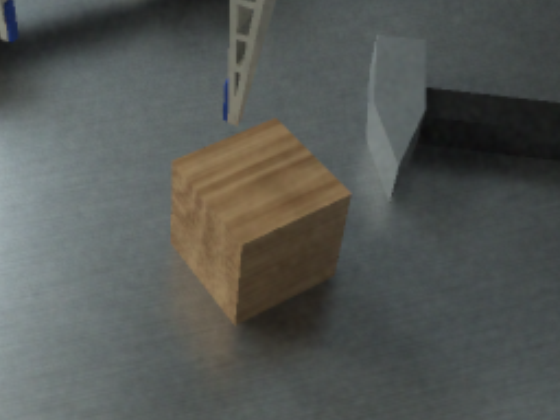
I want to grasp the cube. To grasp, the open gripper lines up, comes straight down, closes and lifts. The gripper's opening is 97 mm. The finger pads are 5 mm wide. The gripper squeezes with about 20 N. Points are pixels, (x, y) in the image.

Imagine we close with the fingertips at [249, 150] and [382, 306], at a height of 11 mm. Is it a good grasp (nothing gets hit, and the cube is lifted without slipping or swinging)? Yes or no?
Yes
